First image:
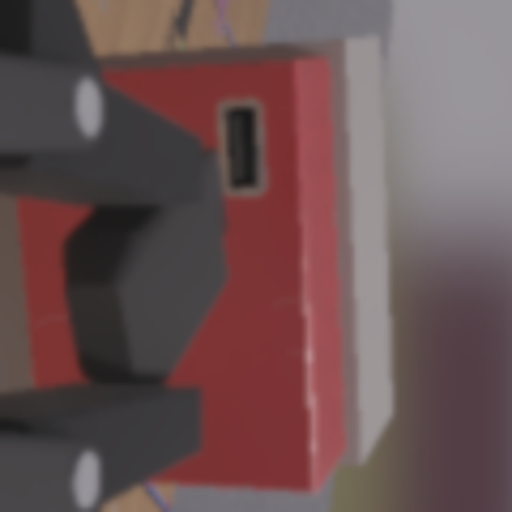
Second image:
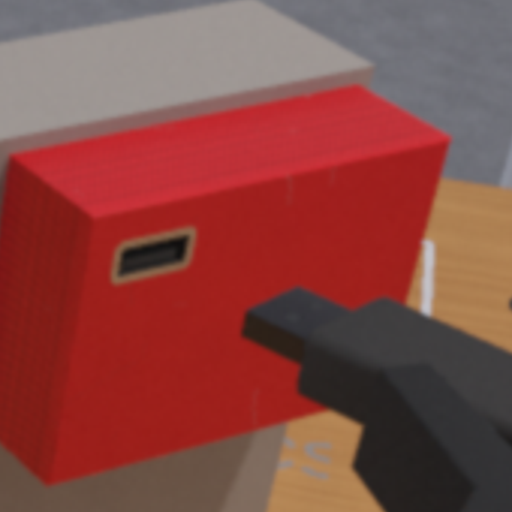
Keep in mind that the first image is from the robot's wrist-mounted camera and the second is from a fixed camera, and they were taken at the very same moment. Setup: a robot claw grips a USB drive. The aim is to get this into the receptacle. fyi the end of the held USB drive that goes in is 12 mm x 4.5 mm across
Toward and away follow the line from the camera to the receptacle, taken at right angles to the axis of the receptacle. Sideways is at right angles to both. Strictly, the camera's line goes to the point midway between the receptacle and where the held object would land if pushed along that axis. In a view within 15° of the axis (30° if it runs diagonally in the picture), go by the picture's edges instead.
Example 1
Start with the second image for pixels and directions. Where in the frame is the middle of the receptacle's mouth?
(153, 255)
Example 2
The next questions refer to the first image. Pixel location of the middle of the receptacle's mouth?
(241, 148)
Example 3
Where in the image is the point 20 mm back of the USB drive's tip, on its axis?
(165, 246)
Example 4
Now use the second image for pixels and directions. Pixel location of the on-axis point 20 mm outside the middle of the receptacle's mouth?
(238, 318)
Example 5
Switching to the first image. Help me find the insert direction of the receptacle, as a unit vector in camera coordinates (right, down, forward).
[0.33, -0.21, 0.92]
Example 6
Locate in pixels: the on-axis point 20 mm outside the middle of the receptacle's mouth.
(200, 161)
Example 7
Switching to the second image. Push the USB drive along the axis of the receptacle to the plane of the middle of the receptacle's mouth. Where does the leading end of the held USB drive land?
(174, 242)
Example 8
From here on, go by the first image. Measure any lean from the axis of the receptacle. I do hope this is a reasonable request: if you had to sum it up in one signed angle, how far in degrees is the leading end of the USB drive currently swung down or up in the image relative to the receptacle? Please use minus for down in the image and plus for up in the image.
+13°
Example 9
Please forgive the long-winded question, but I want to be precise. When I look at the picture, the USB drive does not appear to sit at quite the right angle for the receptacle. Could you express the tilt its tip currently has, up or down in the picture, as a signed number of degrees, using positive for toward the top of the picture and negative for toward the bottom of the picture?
+13°
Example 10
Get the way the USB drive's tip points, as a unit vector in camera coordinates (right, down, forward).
[0.28, -0.43, 0.86]
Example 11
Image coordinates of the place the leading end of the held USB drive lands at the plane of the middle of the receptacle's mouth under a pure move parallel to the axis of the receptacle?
(252, 171)
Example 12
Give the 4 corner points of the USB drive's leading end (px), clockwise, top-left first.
(186, 147), (218, 146), (229, 229), (198, 230)
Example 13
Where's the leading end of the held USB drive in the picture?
(208, 188)
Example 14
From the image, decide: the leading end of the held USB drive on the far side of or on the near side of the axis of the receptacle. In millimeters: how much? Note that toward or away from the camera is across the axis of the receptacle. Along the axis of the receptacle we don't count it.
0 mm
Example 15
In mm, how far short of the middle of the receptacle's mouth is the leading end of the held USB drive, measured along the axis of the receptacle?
22 mm
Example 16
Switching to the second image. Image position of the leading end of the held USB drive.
(268, 310)
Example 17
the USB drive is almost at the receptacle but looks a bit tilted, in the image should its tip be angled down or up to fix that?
its tip should be angled up.
